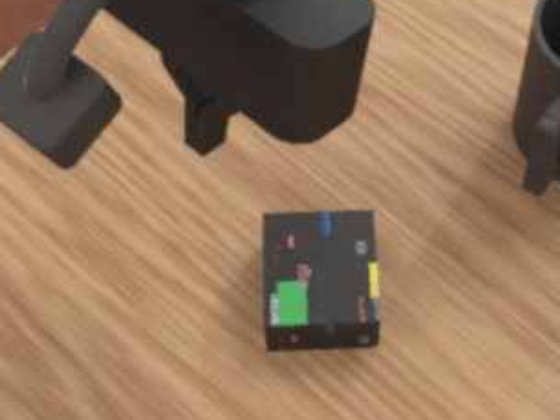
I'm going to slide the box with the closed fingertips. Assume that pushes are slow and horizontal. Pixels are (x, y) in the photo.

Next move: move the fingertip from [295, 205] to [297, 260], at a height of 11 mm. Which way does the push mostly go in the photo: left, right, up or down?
down

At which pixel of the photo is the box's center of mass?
[320, 280]

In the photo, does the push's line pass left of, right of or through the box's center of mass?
Left of it

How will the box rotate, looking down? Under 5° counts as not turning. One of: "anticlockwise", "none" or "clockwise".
anticlockwise
